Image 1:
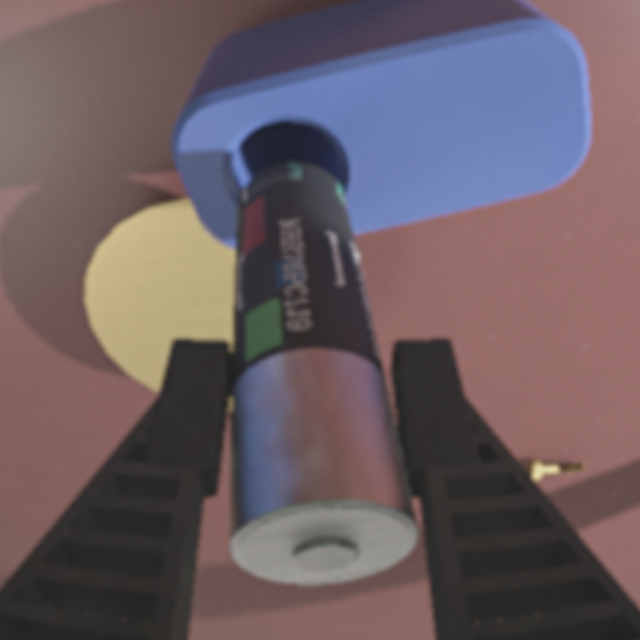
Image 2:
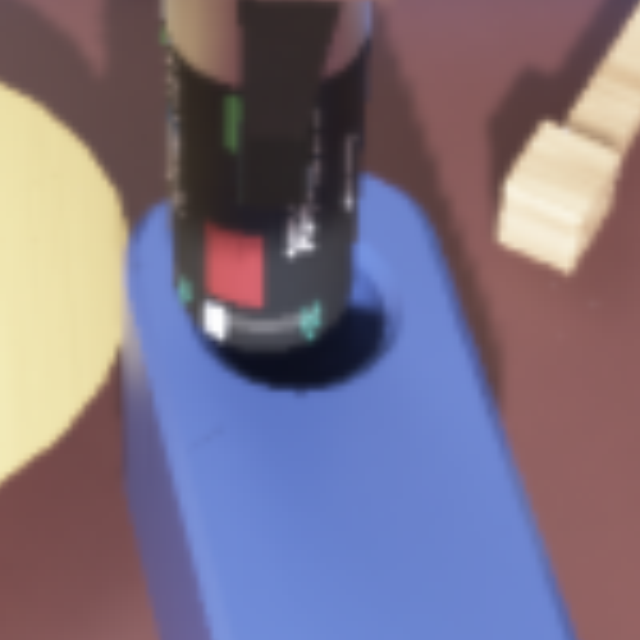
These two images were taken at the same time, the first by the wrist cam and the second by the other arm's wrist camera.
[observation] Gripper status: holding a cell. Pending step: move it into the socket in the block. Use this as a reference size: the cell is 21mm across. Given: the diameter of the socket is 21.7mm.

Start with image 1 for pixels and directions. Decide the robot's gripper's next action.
Swing the cell's rear end 4 degrees to the left, pivoting on its leading end. Shift the cell 1.6 mm to the left and 3.9 mm toward the viewer. Then slide it straight in.

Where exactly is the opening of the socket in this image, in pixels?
(286, 173)

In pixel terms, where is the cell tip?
(291, 209)

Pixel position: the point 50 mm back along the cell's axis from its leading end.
(311, 415)

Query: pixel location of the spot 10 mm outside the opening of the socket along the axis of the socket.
(284, 199)

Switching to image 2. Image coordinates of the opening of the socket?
(295, 304)

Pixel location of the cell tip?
(263, 274)

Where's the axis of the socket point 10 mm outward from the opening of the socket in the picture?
(300, 251)

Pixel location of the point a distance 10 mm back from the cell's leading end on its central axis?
(264, 224)

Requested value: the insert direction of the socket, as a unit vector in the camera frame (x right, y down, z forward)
[-0.08, 0.66, 0.75]

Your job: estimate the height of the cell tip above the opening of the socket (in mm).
6.9 mm

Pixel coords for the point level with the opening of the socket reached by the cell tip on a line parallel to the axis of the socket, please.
(261, 311)

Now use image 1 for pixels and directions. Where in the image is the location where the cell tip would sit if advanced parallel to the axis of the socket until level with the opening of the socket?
(292, 191)
